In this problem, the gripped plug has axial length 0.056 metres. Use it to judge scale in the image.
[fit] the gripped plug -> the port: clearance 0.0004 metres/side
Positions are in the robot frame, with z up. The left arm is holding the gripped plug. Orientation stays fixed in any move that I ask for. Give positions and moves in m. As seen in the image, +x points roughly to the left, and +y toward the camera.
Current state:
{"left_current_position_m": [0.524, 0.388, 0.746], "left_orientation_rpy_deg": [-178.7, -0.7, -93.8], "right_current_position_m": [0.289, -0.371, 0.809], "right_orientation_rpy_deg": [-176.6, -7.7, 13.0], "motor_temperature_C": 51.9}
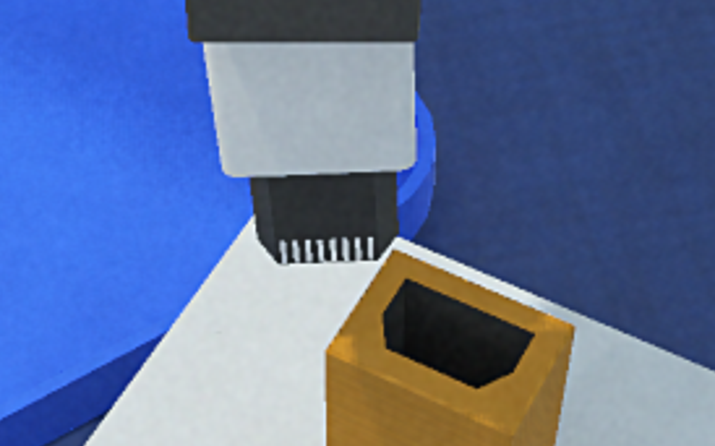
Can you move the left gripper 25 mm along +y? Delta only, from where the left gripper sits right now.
[0.000, 0.025, 0.000]

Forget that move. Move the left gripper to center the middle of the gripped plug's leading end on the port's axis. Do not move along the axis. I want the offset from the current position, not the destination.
[-0.012, 0.007, 0.000]

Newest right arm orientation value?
[-176.6, -7.7, 13.0]
